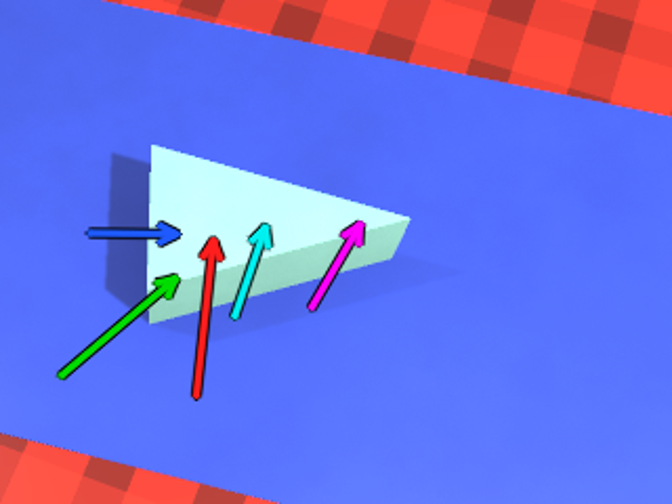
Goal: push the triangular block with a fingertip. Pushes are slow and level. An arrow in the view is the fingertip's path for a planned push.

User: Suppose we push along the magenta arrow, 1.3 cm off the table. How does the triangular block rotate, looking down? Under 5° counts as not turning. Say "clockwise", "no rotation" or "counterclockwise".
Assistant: counterclockwise
